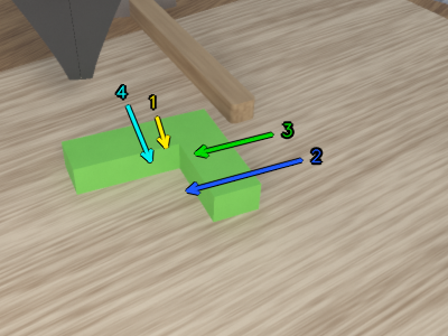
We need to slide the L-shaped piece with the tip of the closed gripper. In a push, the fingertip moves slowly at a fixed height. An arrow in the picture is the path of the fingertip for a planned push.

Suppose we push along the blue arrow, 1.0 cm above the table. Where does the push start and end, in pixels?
From [300, 160] to [188, 190]

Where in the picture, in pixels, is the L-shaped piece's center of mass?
[169, 158]

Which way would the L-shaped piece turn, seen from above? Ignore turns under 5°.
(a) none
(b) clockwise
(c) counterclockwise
b
